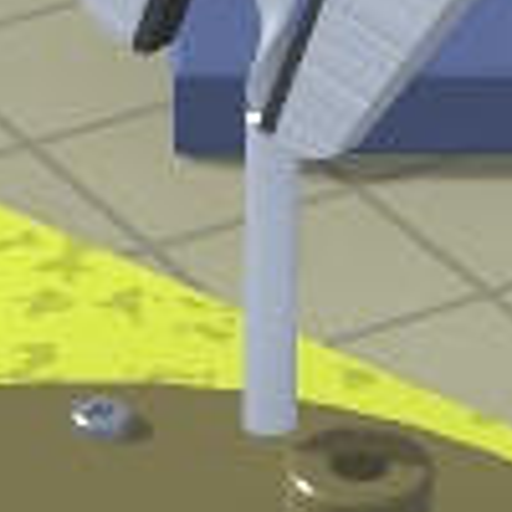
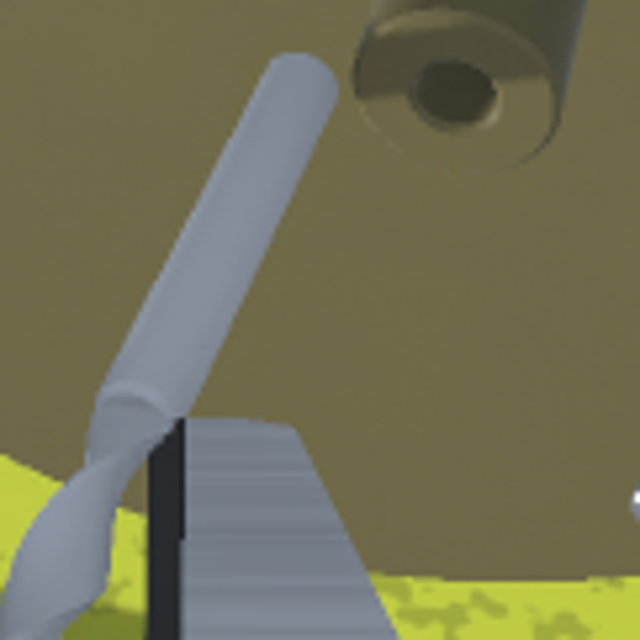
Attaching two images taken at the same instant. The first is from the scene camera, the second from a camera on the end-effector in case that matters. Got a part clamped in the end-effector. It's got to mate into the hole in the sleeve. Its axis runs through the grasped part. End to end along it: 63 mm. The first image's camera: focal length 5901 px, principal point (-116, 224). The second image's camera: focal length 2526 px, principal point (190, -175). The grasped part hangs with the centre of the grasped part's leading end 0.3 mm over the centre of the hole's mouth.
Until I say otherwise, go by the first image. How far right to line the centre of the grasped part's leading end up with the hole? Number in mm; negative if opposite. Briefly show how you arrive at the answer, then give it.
Leading end at (269, 428), hole at (360, 462)
Gap along the axis ≈ 0.3 mm
Pushed straight in, it lands at (269, 431)
Its miss has a component of 91.6 px left
Scale that way ≈ 12.47 px/mm
Offset = 91.6 / 12.47 = 7.3 mm
Final answer: +7.3
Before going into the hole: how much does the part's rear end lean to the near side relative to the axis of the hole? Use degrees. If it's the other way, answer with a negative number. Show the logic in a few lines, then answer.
Leading end at (269, 428)
30 mm back along its center line: (273, 88)
If it were straight, that would be at (276, 104)
The difference has a component of 16.9 px to the far side
At about 6.22 px/mm, that's 16.9 / 6.22 = 2.7 mm
Its rear end leans asin(2.7 / 30) = 5° that way, so its leading end points to the near side
Final answer: -5
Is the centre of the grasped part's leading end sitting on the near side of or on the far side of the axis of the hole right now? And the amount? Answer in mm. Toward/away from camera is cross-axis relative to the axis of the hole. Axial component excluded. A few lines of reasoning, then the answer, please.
The first image: leading end at (269, 428), hole at (360, 462)
The second image: leading end at (303, 79), hole at (454, 97)
Let g be the gap along the axis, d the offset away from the first image's camera, and s the offset to the right in the first image
s ≈ -7.3 mm
In the first image it looks 2.5 mm out along the axis: 0.84 g + 0.54 d = 2.5
In the second image it looks 1.4 mm out along the axis: 0.67 g - 0.56 d - 0.49 s = 1.4
Solving: g = 0.3 mm, d = 4.2 mm
Final answer: 4.2 mm to the far side
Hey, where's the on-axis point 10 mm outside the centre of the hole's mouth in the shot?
(363, 356)
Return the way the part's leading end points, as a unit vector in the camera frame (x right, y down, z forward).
[0.02, 0.90, 0.43]
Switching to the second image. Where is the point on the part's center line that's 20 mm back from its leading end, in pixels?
(189, 310)
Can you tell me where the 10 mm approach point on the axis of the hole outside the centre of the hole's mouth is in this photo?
(420, 220)
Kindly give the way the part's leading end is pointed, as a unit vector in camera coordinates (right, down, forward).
[0.32, -0.49, 0.81]
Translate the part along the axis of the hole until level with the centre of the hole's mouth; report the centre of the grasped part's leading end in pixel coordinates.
(304, 76)
